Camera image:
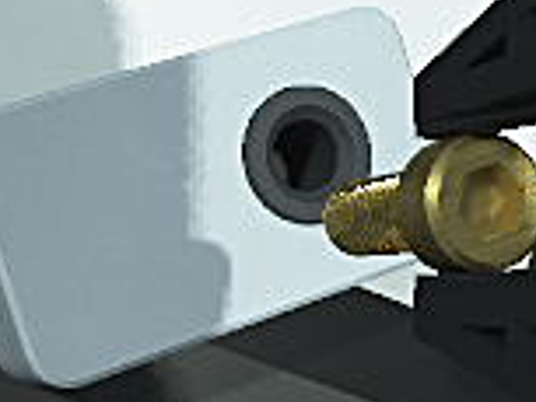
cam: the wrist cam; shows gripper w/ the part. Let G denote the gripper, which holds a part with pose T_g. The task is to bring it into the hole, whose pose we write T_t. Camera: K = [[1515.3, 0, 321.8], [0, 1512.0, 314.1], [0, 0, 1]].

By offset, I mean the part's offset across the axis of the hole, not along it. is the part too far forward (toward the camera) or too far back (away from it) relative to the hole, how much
too far forward, 10.7 mm
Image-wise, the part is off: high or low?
Low
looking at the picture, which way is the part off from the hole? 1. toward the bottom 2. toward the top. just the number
1
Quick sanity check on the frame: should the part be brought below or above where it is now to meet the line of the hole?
Above
